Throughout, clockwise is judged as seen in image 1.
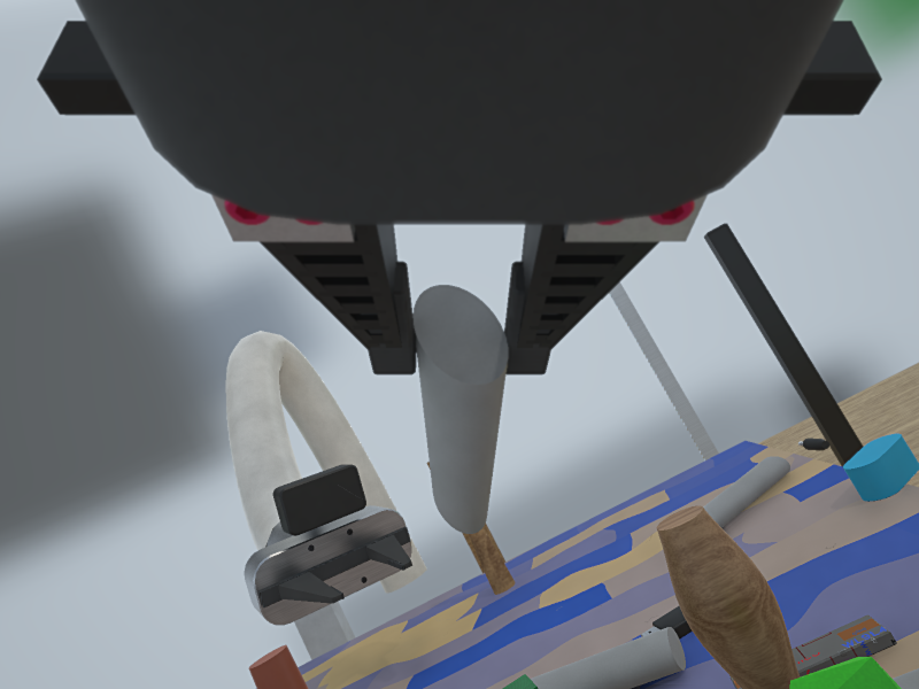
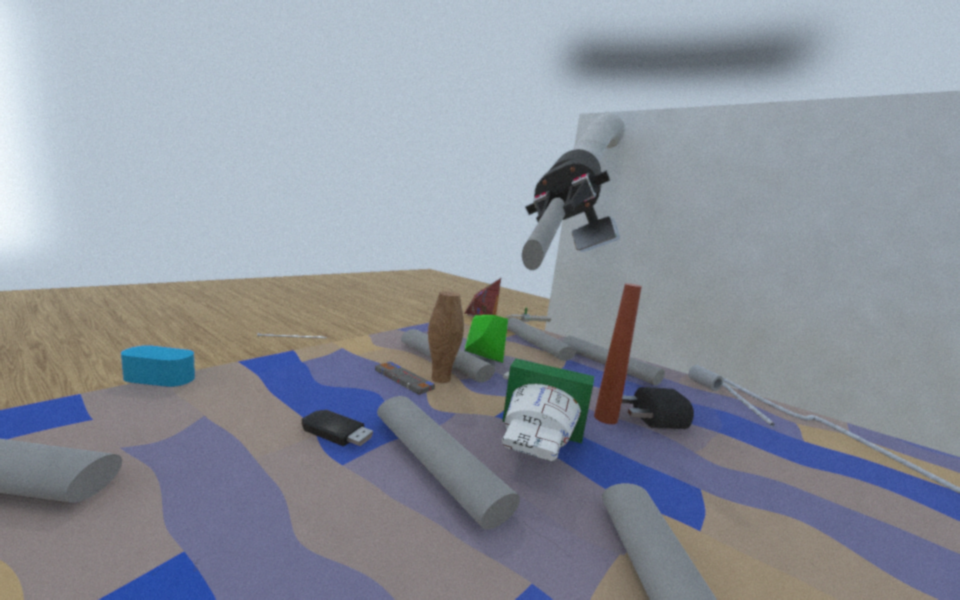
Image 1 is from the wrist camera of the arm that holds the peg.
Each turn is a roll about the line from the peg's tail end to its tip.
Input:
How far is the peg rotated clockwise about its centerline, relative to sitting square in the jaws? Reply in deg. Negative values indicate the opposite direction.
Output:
-29.6

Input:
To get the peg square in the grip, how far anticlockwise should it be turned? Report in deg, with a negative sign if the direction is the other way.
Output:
-29.6
